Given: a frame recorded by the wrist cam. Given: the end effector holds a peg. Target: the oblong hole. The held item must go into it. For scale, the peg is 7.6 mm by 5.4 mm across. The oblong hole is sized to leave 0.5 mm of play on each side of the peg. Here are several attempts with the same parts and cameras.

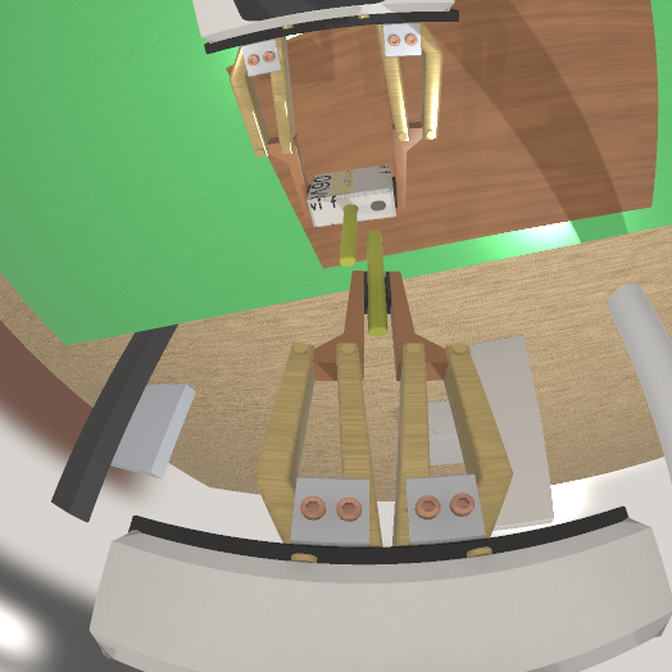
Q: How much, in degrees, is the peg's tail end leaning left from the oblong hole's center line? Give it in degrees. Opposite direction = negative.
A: 0
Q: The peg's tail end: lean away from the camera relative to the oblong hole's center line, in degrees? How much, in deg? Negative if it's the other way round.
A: 0
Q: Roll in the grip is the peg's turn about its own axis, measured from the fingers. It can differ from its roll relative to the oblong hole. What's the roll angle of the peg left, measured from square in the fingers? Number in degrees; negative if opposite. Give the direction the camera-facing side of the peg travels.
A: 0
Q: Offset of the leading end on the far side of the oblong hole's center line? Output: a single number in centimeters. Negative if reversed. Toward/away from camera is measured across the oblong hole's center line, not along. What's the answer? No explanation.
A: 0.28
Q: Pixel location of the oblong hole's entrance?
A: (378, 205)

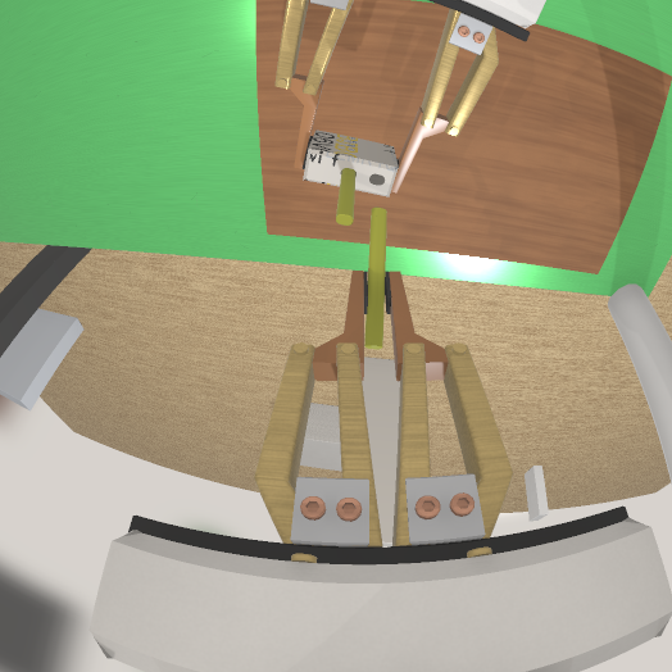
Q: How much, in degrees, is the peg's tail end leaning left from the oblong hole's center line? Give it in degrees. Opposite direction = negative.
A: 5
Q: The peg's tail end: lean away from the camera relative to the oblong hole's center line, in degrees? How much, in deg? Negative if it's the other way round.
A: 28
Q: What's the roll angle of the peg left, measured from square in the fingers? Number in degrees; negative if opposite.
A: -16
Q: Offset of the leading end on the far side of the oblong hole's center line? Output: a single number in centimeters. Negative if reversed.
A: 0.25
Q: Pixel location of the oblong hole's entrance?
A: (377, 179)

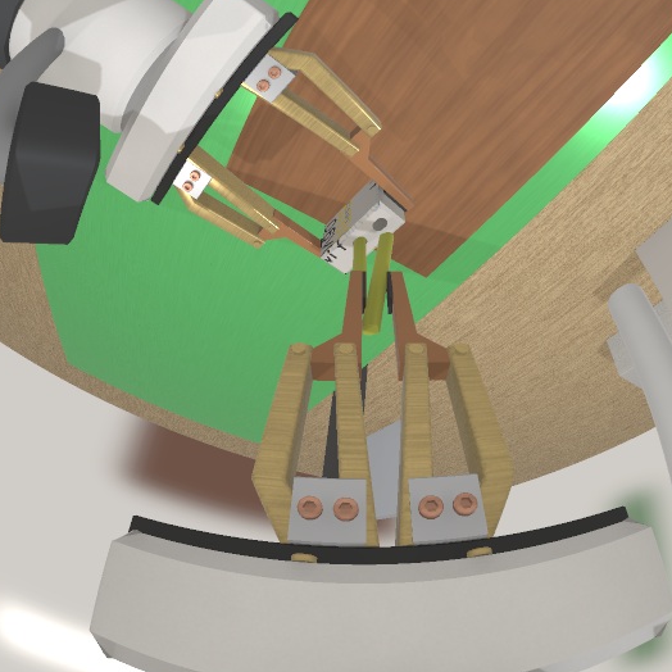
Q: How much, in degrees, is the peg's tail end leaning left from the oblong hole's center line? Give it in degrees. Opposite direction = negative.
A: 8
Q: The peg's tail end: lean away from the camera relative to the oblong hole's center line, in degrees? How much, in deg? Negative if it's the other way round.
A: -2
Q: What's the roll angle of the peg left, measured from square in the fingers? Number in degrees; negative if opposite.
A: 26
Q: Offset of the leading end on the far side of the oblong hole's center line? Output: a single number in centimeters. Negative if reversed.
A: 0.32
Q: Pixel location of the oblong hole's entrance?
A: (379, 224)

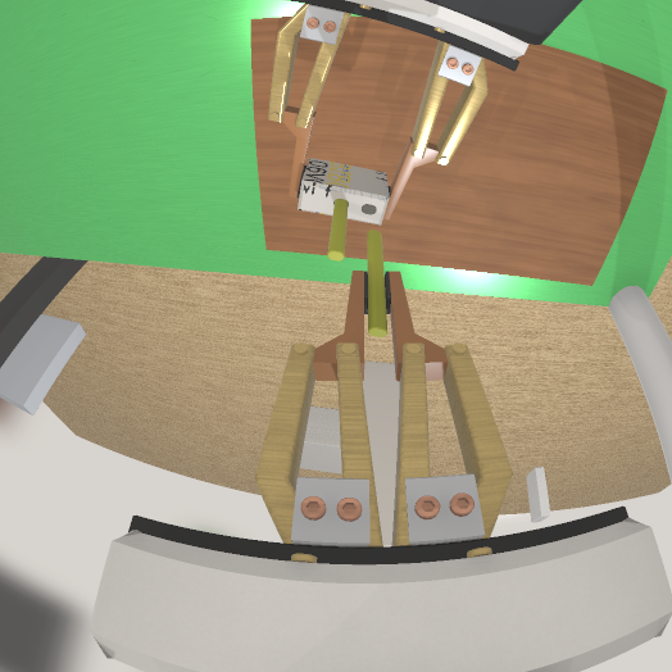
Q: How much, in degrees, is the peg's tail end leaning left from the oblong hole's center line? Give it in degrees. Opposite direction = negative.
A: 0
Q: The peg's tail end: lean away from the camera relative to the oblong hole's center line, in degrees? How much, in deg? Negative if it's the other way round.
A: 1
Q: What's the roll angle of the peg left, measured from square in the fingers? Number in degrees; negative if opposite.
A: -20
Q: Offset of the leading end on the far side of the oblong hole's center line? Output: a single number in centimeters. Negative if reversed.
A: 0.21
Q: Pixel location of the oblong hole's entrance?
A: (369, 209)

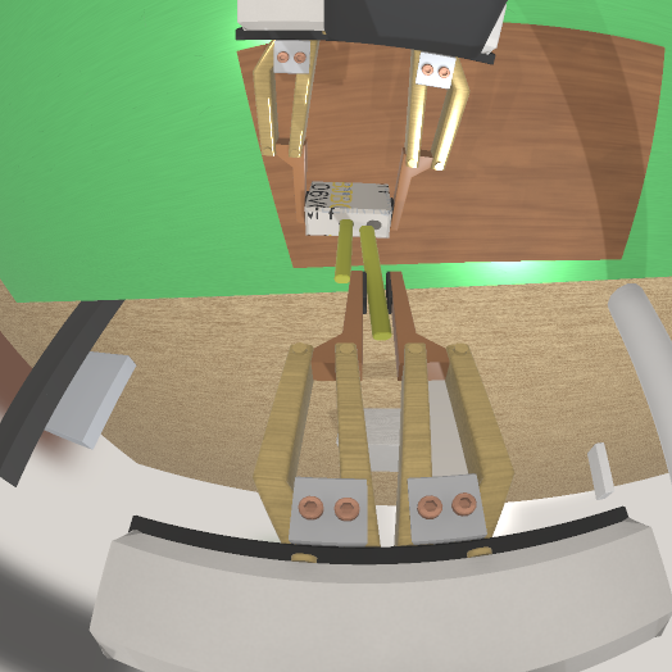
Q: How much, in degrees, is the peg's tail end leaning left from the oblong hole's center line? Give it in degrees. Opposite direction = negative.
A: -5
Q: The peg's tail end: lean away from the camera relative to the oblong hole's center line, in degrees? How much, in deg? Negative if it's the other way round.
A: 6
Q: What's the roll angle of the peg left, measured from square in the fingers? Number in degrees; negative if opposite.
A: -6
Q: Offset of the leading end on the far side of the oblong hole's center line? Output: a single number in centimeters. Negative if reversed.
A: -1.11
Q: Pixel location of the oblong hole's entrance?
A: (374, 225)

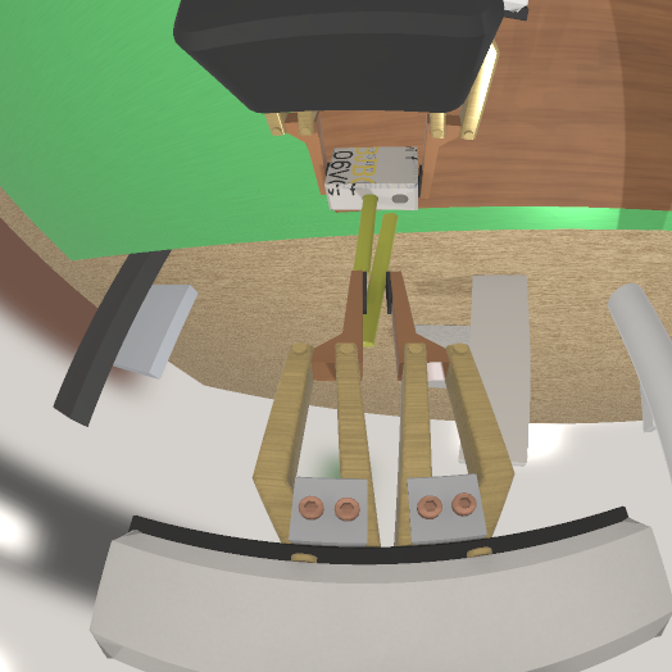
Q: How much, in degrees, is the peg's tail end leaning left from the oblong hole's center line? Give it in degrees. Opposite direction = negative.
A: 6
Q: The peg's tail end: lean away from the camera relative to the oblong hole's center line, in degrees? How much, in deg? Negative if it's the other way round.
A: 7
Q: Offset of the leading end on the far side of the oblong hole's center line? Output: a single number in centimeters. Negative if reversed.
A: -0.42
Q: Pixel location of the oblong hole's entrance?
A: (400, 199)

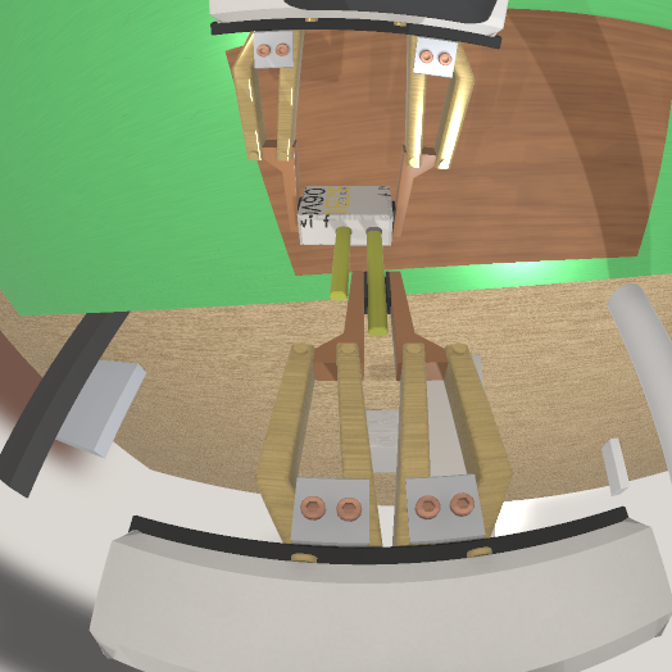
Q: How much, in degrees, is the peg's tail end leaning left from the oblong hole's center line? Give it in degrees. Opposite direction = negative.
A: 0
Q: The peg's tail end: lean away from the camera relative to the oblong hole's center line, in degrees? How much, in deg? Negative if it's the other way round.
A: 0
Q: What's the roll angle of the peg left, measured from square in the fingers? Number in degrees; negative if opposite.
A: 0
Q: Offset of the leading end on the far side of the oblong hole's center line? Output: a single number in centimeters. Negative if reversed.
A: 0.00
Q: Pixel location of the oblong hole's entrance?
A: (374, 232)

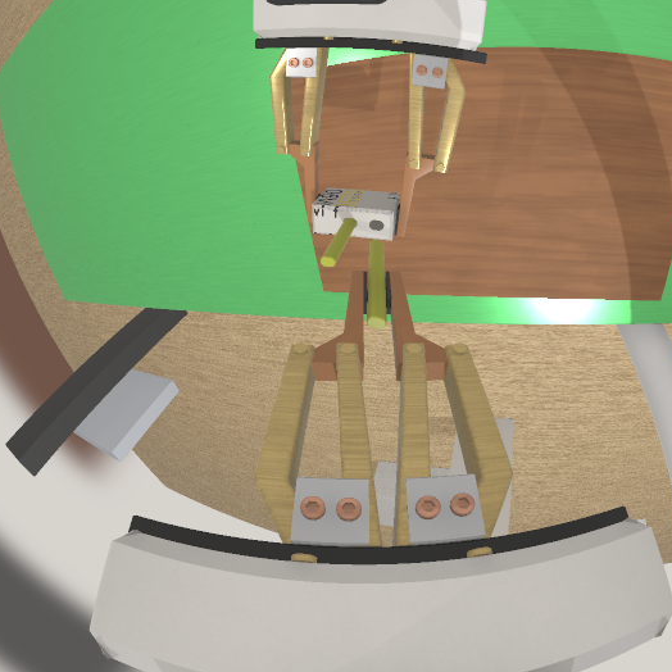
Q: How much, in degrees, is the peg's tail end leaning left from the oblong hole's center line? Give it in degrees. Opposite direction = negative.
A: -8
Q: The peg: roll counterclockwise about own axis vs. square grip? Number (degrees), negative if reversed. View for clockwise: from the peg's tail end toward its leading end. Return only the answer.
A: -19
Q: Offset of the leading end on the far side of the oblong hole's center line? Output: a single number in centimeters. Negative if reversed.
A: -0.13
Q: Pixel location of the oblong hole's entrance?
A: (376, 225)
